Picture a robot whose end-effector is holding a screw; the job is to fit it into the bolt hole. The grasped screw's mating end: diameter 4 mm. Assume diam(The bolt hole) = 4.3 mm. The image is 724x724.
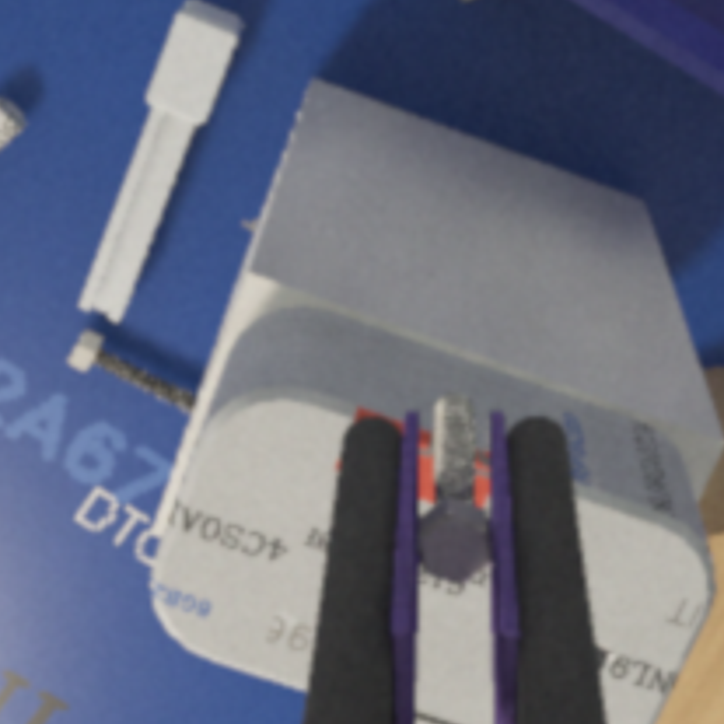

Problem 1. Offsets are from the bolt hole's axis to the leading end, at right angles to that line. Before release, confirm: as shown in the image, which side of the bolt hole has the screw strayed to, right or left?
Left

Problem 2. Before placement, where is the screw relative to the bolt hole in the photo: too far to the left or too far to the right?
It's too far to the left.

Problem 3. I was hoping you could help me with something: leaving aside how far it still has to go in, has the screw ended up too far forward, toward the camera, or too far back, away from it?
forward

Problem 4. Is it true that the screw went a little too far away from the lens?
No
